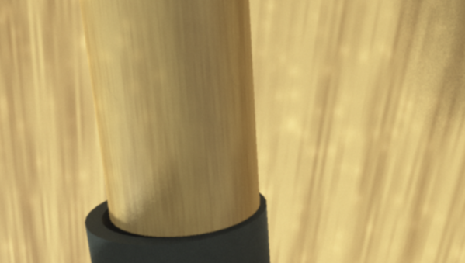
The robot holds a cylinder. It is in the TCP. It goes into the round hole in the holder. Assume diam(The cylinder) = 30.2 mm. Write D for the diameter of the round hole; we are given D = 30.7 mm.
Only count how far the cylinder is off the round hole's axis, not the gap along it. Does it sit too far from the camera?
No.
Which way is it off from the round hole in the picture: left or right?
Right
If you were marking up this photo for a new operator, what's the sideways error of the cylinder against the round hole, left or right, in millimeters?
Right, 1.7 mm
